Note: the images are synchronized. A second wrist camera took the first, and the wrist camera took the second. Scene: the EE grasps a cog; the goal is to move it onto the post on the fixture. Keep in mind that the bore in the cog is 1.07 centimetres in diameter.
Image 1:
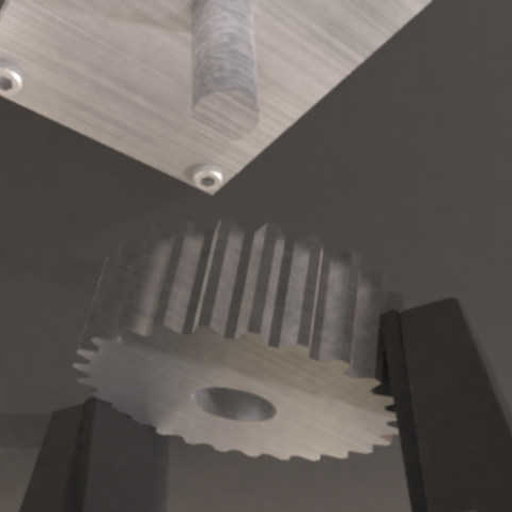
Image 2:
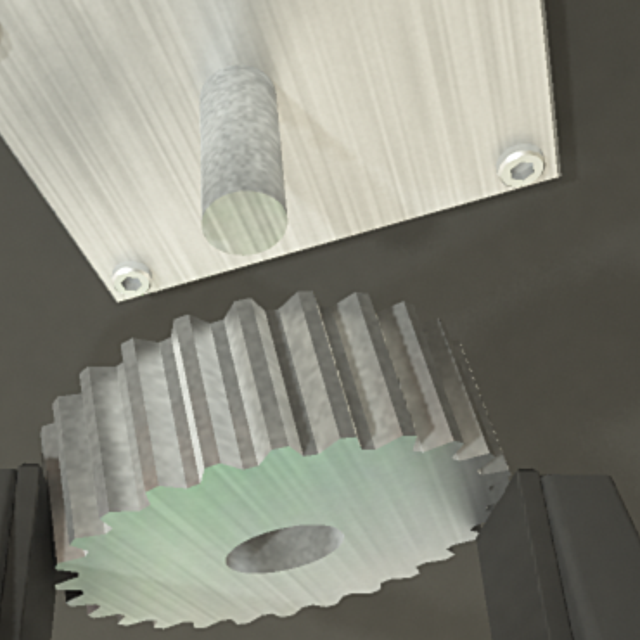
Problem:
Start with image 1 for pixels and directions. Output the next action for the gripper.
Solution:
Swing the cog's back end 11° right, pivoting on its leading end. Shift the cog 2.4 mm left and 3.7 mm towards the camera. Then push it straight on.
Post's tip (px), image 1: (225, 117)
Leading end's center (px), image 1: (250, 314)
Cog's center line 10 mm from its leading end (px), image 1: (237, 383)
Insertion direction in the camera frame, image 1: [0.00, -0.88, 0.48]
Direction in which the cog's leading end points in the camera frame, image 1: [0.20, -0.87, 0.46]
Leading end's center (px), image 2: (254, 424)
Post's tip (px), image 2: (244, 224)
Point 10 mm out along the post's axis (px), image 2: (247, 286)
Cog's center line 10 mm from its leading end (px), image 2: (277, 520)
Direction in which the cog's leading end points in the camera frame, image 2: [-0.18, -0.86, 0.49]
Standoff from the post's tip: 32.0 mm
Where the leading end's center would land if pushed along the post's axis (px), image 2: (242, 196)
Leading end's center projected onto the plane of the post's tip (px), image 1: (241, 134)

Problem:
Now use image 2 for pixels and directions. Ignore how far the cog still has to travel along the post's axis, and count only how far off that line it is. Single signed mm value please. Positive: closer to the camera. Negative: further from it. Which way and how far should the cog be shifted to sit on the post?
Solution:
-4.4
